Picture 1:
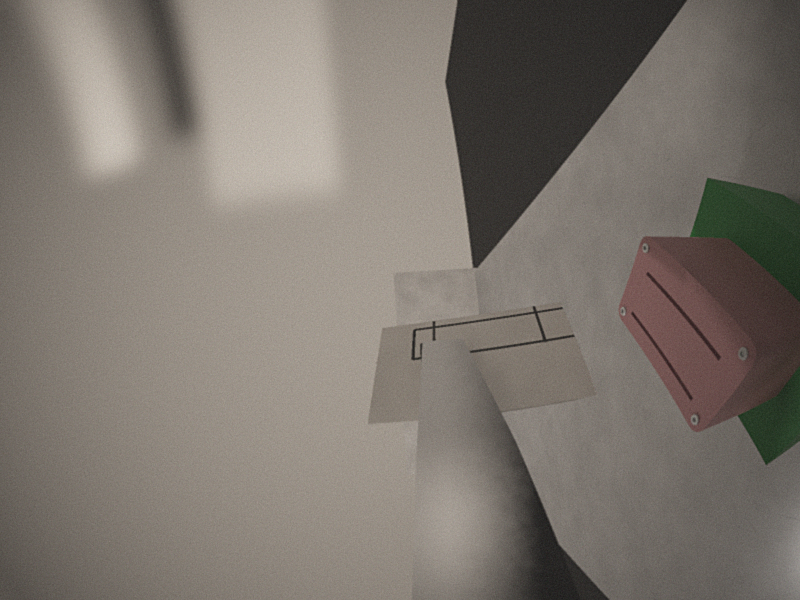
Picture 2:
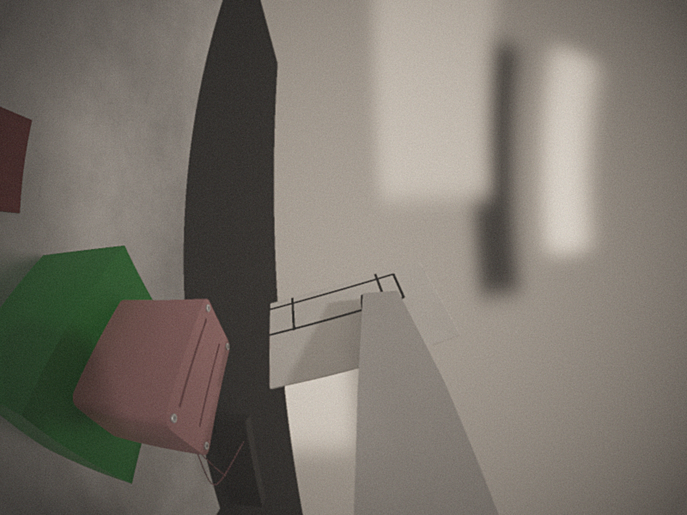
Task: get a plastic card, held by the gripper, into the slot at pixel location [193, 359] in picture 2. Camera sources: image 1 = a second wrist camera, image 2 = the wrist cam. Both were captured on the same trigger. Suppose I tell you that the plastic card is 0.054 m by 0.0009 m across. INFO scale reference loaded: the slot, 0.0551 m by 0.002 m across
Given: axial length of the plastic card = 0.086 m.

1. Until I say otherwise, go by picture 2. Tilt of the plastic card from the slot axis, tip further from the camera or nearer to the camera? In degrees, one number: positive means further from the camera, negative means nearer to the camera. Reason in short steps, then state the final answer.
If it were straight, the plastic card would be seen about 76° from end-on
It's seen about 71° from end-on
Its back end leans 76 - 71 = 5° nearer to the camera, so its tip points further from the camera
So: +5
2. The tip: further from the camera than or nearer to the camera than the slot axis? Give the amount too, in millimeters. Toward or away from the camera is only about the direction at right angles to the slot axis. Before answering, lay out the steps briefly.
Picture 2: tip at (269, 341), slot at (193, 359)
Picture 1: tip at (577, 343), slot at (660, 352)
Let g be the gap along the axis, d the offset away from picture 2's camera, and s the offset downward in picture 2
s ≈ -9.3 mm
In picture 2 it looks 38.1 mm out along the axis: 0.88 g + 0.48 d + 0.02 s = 38.1
In picture 1 it looks -9.5 mm across the axis (down is positive): -0.96 d + 0.27 s = -9.5
Solving: g = 39.5 mm, d = 7.3 mm
So: Further, 7.3 mm
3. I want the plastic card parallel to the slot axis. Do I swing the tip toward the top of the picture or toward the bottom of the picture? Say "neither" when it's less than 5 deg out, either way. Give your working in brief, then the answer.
Tip at (269, 341)
50 mm back along its center line: (367, 315)
If it were straight, that would be at (370, 336)
The difference has a component of 20.7 px toward the top of the picture
At about 2.04 px/mm, that's 20.7 / 2.04 = 10.1 mm
Its back end leans asin(10.1 / 50) = 12° that way, so its tip points toward the bottom of the picture
So: Up
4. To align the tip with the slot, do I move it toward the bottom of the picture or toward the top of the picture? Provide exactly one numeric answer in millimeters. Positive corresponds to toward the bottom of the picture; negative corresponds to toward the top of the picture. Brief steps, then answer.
Tip at (269, 341), slot at (193, 359)
Gap along the axis ≈ 39.5 mm
Pushed straight in, it lands at (199, 341)
Its miss has a component of 17.8 px toward the top of the picture
Scale that way ≈ 1.91 px/mm
Offset = 17.8 / 1.91 = 9.3 mm
So: +9.3
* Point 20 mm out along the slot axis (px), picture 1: (626, 358)
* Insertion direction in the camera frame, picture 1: [1.00, -0.06, 0.02]
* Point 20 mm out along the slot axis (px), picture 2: (228, 360)
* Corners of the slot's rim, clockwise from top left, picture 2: (205, 318), (206, 320), (180, 407), (178, 405)
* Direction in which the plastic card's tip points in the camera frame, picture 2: [-0.96, 0.28, 0.01]
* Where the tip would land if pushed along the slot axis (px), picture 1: (648, 333)
